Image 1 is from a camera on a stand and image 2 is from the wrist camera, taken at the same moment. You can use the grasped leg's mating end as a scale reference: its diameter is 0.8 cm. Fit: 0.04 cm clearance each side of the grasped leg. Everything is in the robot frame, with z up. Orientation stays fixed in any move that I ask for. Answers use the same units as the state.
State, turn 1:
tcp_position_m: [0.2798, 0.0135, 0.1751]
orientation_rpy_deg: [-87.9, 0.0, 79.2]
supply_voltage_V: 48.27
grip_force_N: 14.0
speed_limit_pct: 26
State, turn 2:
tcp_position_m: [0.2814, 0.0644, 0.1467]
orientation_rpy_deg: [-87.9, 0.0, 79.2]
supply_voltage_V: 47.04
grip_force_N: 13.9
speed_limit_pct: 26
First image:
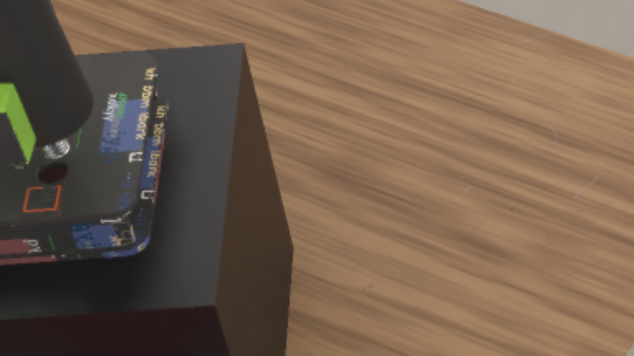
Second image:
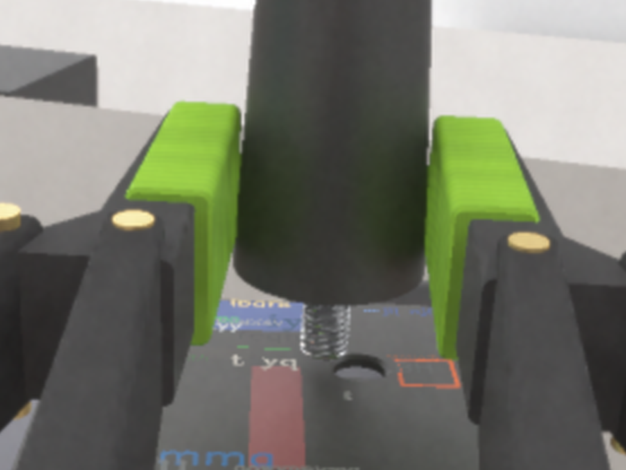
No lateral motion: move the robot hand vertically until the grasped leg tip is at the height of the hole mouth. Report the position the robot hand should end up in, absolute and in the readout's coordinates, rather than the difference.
[0.2814, 0.0644, 0.1442]
